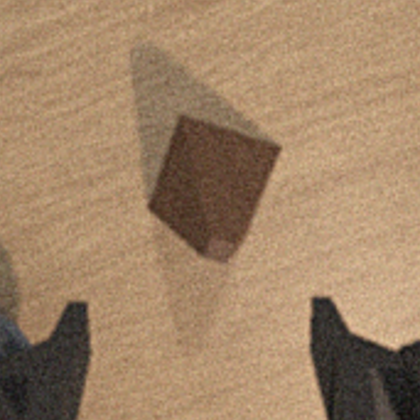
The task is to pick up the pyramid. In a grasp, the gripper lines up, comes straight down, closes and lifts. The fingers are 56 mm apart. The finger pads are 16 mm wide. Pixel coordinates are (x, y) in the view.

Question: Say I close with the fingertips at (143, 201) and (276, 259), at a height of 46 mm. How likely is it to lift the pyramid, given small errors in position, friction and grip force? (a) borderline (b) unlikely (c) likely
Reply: c
